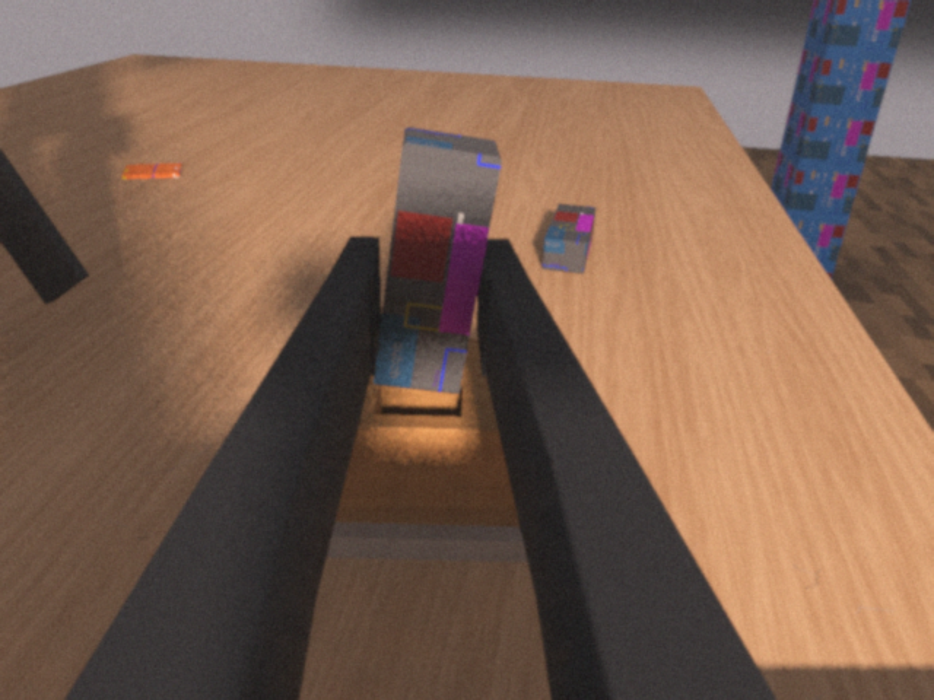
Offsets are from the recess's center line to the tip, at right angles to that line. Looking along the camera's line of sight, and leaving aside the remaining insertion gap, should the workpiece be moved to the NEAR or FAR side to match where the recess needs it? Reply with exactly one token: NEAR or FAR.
FAR
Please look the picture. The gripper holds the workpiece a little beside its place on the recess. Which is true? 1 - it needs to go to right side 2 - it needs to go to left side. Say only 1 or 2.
1
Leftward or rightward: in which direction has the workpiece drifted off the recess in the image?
Leftward
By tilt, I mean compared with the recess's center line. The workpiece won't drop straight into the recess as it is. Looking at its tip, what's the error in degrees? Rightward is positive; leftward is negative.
-8°
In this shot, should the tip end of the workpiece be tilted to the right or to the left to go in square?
It should be tilted to the right.
